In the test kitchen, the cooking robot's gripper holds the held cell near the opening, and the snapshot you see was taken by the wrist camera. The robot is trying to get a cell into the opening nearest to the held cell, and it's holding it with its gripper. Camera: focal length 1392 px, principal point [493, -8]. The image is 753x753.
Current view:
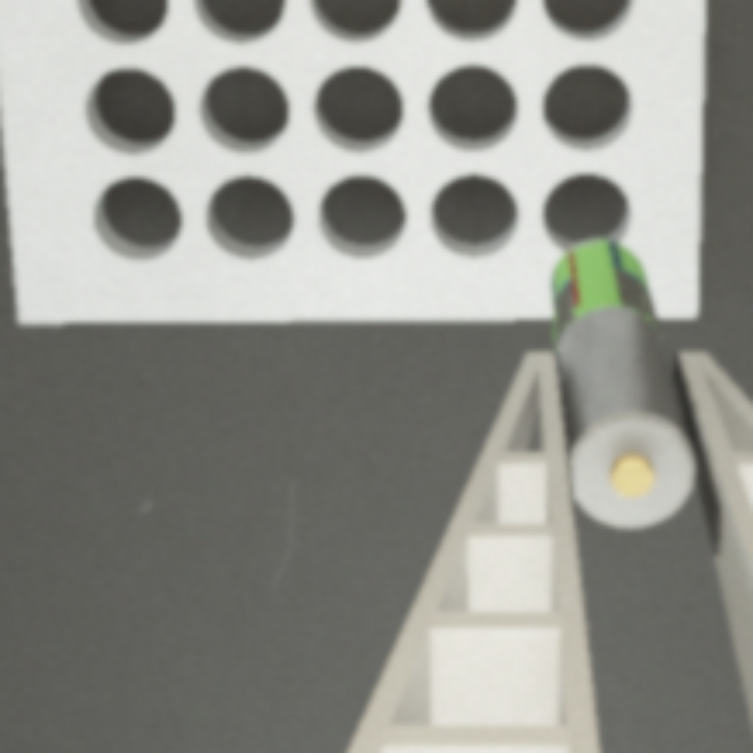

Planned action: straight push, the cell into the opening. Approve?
Yes. It's lined up and straight, so guide it straight in.
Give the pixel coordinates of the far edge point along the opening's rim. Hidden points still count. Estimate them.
[593, 256]
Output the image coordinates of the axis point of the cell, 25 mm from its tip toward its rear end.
[612, 365]
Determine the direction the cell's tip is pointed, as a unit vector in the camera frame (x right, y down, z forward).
[0.00, -0.21, 0.98]
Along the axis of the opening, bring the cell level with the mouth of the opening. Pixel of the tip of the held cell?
[586, 215]
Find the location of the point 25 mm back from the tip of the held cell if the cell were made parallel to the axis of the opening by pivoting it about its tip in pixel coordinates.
[613, 365]
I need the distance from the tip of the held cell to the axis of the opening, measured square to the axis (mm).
0
